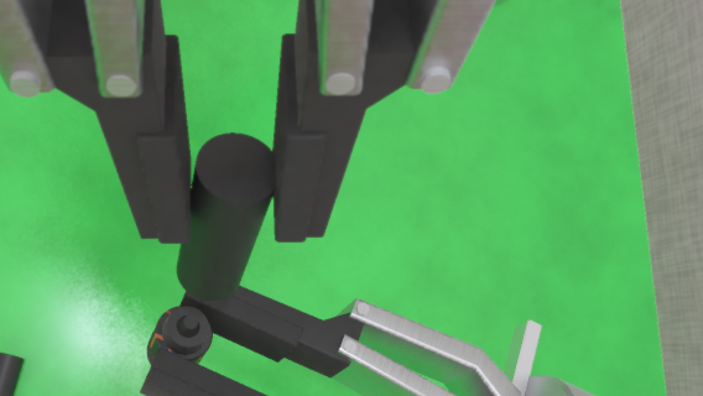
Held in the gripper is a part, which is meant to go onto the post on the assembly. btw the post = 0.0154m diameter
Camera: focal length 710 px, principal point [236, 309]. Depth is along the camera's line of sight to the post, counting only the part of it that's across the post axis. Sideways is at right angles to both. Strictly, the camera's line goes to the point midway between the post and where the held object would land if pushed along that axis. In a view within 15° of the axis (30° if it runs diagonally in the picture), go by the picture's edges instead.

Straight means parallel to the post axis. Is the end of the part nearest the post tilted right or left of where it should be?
right
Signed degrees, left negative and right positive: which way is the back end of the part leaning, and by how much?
-6°
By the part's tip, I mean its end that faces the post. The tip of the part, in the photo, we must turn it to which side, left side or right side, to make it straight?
left
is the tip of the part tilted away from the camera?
no
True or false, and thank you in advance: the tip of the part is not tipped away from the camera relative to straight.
True
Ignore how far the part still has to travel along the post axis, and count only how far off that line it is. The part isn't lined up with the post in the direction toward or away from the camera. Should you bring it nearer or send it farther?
Nearer
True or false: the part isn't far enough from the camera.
False
